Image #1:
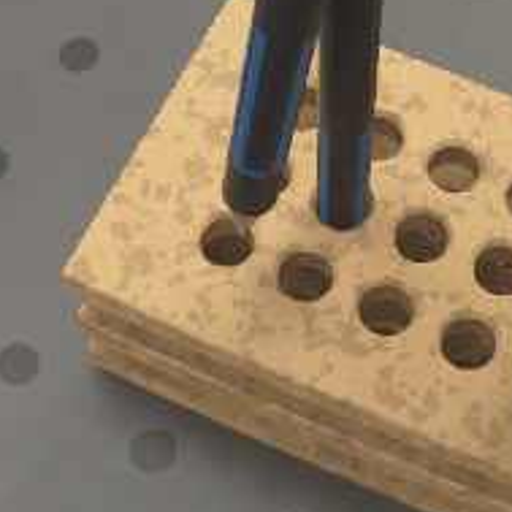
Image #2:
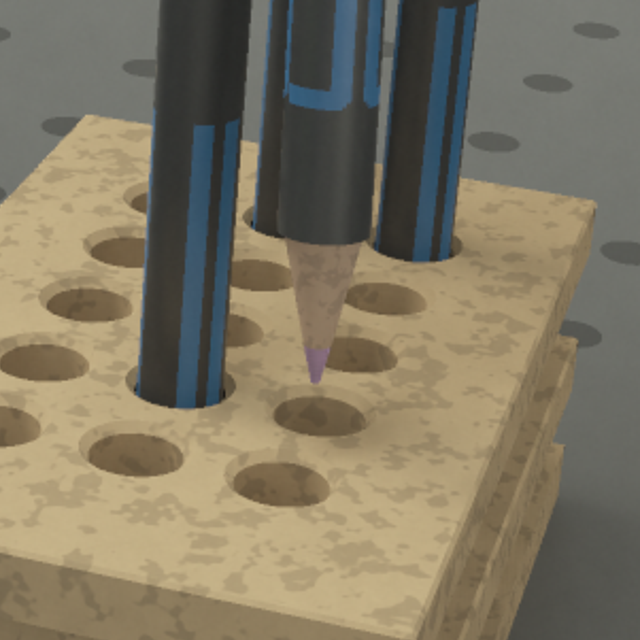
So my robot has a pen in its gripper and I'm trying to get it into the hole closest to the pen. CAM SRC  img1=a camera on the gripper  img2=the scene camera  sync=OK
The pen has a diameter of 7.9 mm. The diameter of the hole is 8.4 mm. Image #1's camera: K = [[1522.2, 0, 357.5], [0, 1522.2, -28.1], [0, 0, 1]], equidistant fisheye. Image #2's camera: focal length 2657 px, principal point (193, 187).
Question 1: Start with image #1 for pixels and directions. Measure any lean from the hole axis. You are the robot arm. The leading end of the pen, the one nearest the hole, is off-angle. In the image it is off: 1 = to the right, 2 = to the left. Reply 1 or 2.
2

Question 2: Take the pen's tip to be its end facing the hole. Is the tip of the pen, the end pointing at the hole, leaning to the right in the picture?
No

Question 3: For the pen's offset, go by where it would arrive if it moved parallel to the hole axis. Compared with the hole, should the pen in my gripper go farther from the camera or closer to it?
It should go farther from the camera.

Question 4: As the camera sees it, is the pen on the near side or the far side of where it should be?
the near side

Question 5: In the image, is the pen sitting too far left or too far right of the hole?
Right

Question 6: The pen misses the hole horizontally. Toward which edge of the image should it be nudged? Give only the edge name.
left

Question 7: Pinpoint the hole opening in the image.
(226, 240)

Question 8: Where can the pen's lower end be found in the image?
(240, 233)

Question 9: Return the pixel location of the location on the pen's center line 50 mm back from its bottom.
(280, 49)

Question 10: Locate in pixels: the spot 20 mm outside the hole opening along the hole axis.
(220, 177)

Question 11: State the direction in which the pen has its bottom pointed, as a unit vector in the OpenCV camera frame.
[-0.16, 0.58, 0.80]

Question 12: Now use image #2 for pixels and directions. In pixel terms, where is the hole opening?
(282, 477)

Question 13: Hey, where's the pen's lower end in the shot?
(315, 381)

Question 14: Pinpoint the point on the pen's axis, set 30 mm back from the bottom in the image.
(335, 40)

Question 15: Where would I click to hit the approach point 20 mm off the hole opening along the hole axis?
(300, 266)

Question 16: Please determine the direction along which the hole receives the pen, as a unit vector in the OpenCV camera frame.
[-0.06, 0.92, 0.40]

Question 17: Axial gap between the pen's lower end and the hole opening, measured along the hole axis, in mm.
7.9 mm

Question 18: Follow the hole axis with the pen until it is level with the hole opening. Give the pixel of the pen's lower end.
(308, 462)

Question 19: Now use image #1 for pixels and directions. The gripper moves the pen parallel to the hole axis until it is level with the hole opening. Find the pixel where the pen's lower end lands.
(242, 256)

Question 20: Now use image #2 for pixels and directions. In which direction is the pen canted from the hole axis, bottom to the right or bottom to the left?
Right

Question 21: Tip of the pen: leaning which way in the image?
Right

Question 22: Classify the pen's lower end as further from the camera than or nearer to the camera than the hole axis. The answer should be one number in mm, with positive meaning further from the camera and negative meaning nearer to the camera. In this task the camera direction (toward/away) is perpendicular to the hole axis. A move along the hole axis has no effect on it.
3.0

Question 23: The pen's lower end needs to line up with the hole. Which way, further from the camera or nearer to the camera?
Nearer
